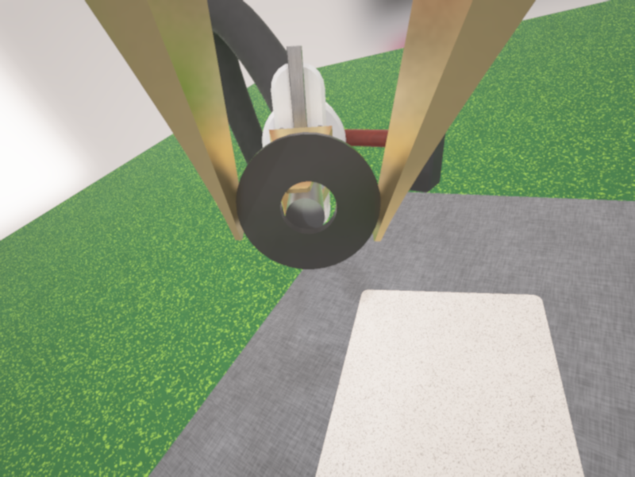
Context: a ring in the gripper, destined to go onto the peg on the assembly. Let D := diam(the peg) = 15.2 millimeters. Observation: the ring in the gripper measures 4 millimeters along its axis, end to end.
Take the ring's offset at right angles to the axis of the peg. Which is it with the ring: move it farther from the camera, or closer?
Move it farther from the camera, 8.1 mm.

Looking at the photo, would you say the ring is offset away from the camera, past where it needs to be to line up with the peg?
No

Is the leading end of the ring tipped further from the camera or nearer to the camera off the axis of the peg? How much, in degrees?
1 degree nearer
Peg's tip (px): [305, 217]
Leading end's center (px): [308, 204]
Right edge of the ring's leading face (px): [377, 206]
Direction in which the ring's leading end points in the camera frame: [-0.02, -0.46, 0.89]
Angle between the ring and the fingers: 64 degrees
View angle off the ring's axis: 21 degrees
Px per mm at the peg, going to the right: 2.6
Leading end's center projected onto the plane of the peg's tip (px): [308, 197]
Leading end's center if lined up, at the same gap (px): [304, 225]
